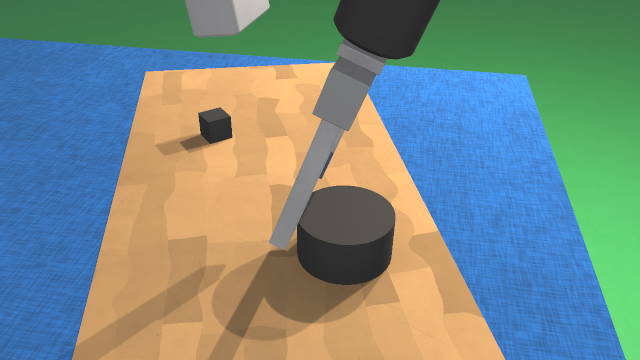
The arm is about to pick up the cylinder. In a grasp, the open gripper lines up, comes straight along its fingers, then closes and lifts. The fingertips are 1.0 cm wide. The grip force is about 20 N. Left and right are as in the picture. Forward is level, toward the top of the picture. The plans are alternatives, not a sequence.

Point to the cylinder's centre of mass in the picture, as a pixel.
(345, 232)

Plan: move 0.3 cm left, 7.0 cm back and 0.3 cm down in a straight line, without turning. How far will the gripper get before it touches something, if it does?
All the way

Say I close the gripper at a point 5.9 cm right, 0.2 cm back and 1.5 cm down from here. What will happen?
It slips out as the fingers close.
